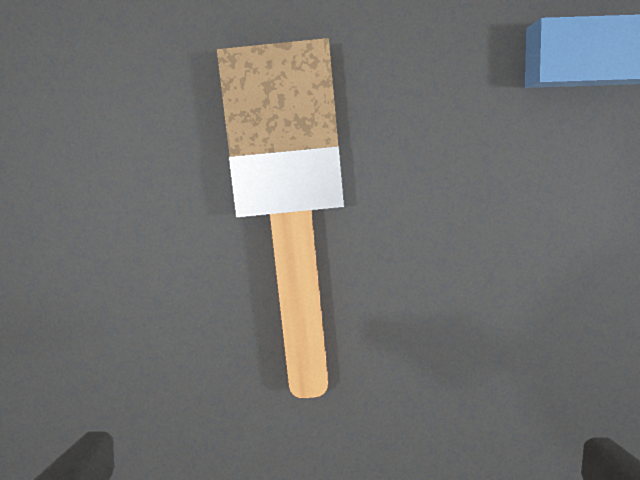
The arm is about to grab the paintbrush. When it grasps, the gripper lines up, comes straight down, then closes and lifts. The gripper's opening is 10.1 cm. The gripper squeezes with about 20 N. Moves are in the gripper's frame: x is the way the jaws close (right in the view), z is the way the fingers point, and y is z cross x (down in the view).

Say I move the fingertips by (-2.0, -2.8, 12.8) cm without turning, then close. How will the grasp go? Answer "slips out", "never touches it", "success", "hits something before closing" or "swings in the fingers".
success
